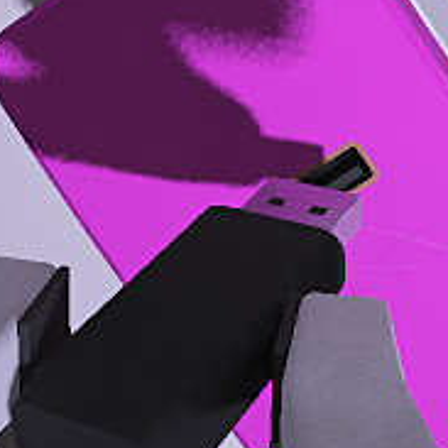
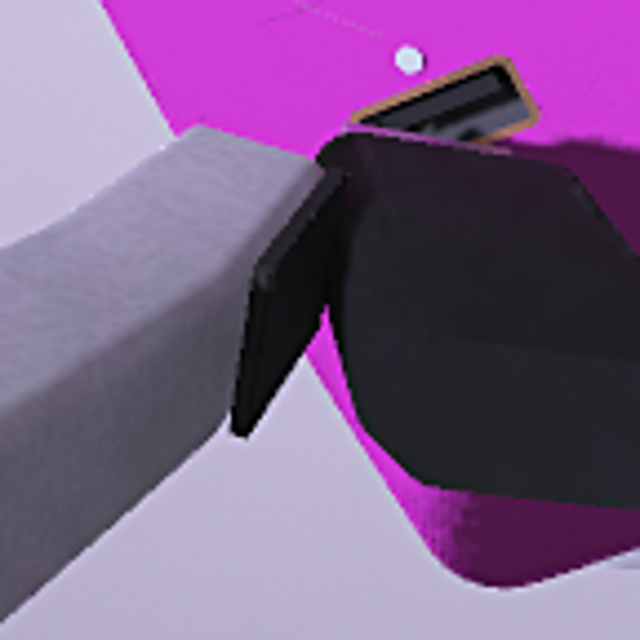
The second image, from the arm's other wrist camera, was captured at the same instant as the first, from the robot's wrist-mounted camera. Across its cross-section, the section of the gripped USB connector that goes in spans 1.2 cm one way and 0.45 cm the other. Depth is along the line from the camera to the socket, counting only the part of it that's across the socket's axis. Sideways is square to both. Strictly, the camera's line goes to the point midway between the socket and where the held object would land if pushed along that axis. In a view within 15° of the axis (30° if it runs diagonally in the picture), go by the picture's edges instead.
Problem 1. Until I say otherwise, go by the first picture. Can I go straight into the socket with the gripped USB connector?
Not yet. Tilt the gripped USB connector's back end 10 degrees to the right and 19 degrees nearer to the camera, pivoting on its leading end. Turn it 38 degrees anticlockwise, as seen from its back end. Then push it straight in.
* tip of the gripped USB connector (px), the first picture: [316, 201]
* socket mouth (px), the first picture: [325, 185]
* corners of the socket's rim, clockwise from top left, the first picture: [275, 194], [354, 144], [375, 175], [296, 224]
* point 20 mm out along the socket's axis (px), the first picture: [303, 229]
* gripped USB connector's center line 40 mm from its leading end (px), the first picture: [149, 383]
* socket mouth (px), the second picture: [443, 118]
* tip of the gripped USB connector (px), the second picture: [422, 165]
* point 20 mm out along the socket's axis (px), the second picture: [385, 240]
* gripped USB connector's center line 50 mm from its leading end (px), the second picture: [550, 414]
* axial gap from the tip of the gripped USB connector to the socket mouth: 8.1 mm
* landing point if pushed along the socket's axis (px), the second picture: [444, 119]
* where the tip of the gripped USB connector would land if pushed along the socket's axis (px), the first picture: [324, 184]
